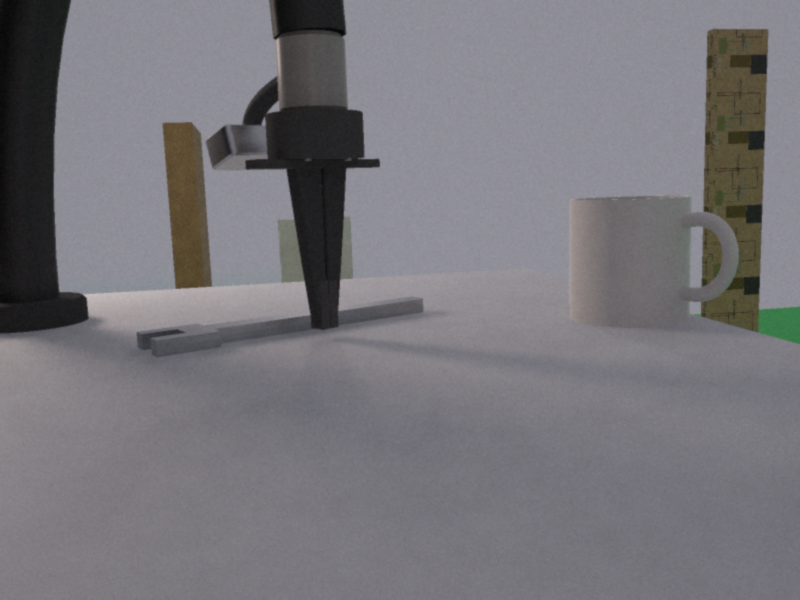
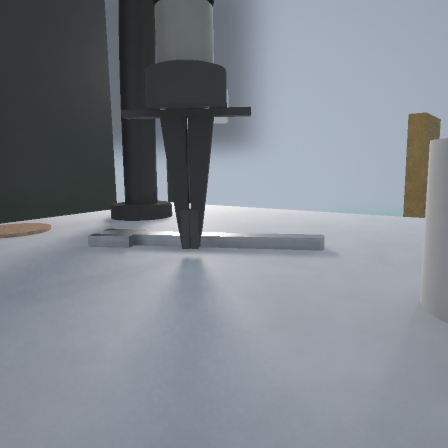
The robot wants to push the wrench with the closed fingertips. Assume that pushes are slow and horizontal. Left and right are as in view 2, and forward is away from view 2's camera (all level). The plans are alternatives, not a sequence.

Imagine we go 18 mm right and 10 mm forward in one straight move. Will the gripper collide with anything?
No.

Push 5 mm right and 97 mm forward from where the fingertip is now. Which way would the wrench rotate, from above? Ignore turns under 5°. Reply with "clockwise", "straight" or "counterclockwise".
counterclockwise

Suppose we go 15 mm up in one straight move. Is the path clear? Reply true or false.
true
